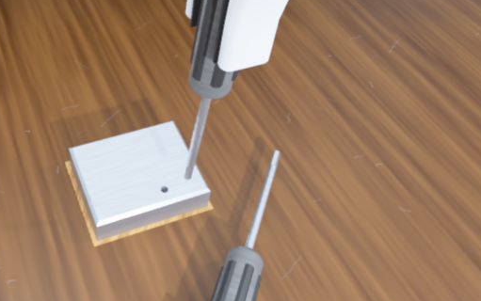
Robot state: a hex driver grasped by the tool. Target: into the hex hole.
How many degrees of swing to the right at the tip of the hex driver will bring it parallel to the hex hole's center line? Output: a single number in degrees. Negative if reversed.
2

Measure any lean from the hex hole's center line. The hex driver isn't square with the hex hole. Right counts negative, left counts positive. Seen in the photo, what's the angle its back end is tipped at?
-2°

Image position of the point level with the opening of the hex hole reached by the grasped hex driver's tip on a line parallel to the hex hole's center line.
(184, 195)

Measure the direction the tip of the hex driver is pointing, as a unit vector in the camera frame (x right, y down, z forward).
[-0.09, 0.63, 0.77]

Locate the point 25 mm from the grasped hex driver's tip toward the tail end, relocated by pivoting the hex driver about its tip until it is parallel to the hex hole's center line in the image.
(193, 140)

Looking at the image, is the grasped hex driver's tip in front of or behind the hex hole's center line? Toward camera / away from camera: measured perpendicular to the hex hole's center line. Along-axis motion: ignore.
In front

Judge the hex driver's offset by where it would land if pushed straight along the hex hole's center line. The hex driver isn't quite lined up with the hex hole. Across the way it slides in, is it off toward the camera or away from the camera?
toward

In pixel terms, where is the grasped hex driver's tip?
(187, 176)

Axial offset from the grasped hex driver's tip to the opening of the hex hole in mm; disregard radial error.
14.6 mm

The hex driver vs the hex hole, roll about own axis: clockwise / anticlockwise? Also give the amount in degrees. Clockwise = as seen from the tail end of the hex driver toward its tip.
Hard to tell from this view: probably between 3° clockwise and 32° anticlockwise. A closer look or another angle would help.

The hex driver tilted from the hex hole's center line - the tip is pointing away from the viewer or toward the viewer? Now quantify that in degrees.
4° away

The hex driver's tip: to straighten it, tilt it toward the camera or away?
Toward, by 4°.

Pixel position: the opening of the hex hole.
(164, 189)
